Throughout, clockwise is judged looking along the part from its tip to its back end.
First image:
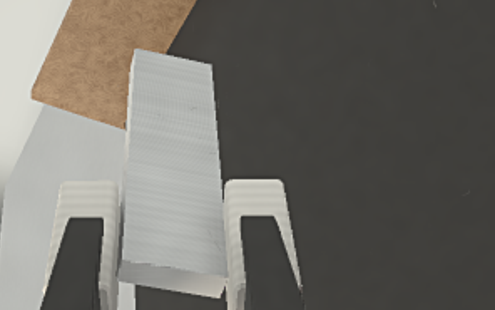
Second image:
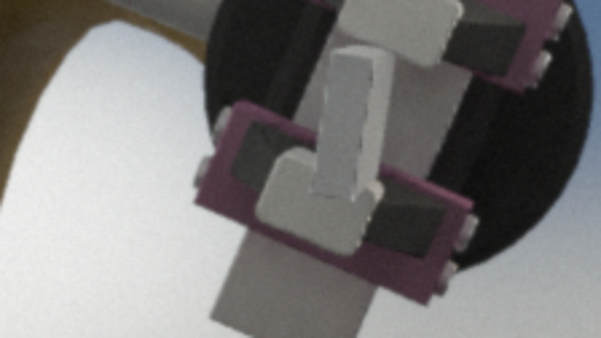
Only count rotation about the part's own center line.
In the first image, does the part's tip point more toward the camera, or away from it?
away

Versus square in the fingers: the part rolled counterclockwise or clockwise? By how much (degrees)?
counterclockwise, 15 degrees

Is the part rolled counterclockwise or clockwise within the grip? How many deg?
counterclockwise, 15 degrees
